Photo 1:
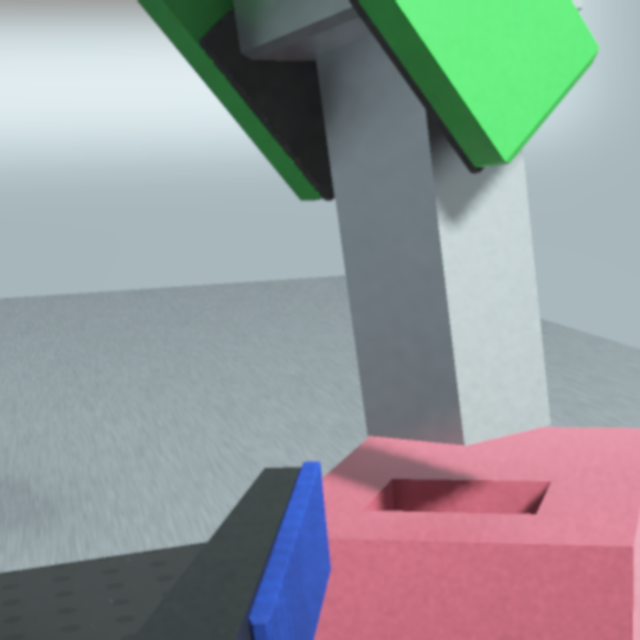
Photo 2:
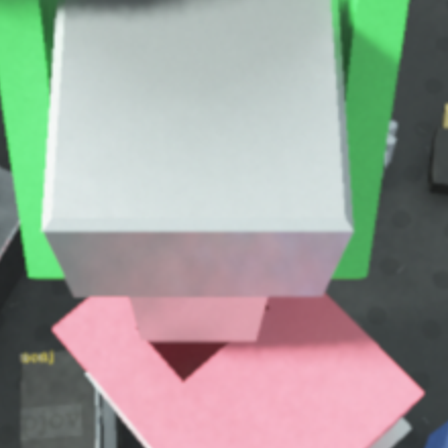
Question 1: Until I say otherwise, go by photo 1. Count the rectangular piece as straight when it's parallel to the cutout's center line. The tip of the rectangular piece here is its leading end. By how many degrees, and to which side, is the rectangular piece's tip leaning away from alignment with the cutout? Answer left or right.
4 degrees, right
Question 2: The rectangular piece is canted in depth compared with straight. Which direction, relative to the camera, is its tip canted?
Toward the camera
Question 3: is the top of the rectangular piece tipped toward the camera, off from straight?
no
